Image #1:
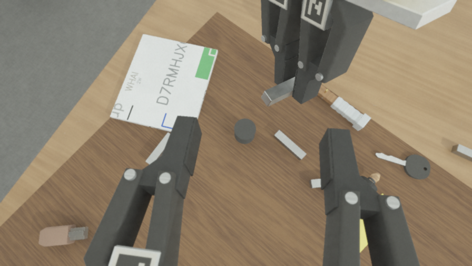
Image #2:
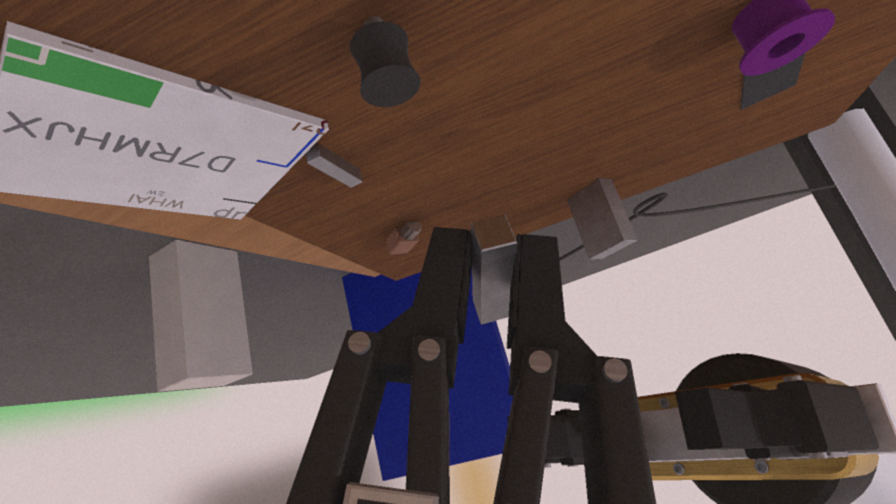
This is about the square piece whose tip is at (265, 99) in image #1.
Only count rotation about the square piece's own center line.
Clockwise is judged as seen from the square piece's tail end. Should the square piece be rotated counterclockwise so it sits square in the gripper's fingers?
No
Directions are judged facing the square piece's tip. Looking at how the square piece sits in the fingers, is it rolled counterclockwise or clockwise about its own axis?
Clockwise
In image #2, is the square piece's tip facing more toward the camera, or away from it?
Away
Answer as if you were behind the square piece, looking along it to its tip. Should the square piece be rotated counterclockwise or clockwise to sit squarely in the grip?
Clockwise
